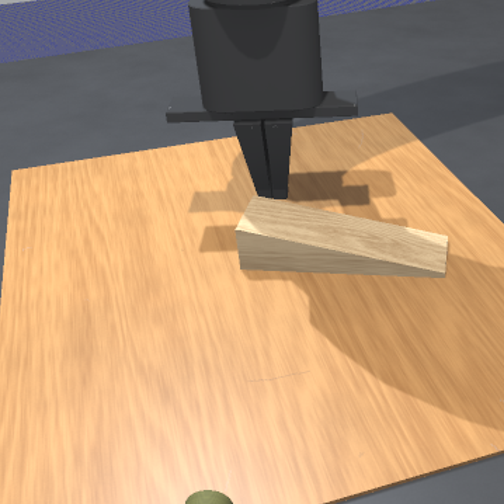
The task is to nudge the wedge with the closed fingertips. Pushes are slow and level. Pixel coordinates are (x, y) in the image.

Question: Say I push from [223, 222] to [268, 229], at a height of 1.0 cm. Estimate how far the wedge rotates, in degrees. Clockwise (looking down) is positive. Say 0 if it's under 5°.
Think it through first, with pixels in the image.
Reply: In the image, it goes mostly right.
The center of mass is at [320, 240].
The push's line passes through the center of mass.
Pushing right, through the center of mass, slides it with almost no turn.
Answer: 0
